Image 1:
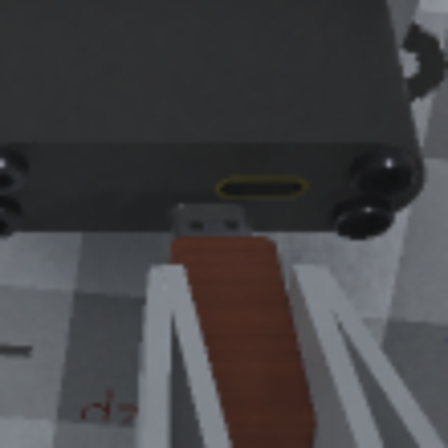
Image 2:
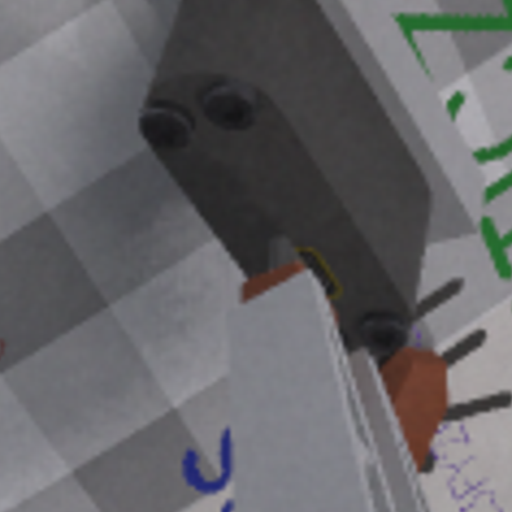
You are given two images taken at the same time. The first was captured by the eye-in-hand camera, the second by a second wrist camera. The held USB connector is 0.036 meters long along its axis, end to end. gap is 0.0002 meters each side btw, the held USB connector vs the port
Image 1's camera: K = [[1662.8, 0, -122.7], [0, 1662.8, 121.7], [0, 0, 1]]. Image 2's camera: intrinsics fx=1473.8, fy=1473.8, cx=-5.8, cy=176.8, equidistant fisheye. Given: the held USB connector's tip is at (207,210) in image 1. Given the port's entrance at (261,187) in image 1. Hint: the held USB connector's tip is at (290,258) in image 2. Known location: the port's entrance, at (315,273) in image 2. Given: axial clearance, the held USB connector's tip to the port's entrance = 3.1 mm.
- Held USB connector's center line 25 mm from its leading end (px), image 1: (245,404)
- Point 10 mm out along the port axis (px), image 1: (274,269)
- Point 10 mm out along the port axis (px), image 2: (301,333)
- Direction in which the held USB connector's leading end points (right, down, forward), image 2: [0.16, -0.63, 0.76]
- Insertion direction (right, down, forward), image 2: [0.31, -0.68, 0.66]
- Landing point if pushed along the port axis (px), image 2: (295,240)
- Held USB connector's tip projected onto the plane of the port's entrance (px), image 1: (204,186)
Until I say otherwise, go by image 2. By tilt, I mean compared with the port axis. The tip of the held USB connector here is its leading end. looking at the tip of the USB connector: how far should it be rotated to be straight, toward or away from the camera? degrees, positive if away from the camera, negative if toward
-7°
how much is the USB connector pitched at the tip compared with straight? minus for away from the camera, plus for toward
-7°
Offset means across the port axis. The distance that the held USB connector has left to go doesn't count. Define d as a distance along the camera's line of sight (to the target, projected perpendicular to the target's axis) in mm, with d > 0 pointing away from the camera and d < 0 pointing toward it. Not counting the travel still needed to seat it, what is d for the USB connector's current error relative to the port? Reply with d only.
-5.1
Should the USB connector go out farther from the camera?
Yes
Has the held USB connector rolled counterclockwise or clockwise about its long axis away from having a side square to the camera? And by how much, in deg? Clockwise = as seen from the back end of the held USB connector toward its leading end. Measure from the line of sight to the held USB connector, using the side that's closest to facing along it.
Counterclockwise, 28 degrees
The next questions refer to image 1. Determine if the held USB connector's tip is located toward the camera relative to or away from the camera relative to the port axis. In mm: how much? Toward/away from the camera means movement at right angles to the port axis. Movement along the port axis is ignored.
Toward, 1.8 mm
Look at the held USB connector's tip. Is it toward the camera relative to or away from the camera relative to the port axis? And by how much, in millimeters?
Toward, 1.8 mm
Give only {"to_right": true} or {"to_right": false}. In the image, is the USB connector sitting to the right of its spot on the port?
{"to_right": false}
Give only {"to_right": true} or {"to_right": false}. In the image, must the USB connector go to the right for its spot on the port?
{"to_right": true}
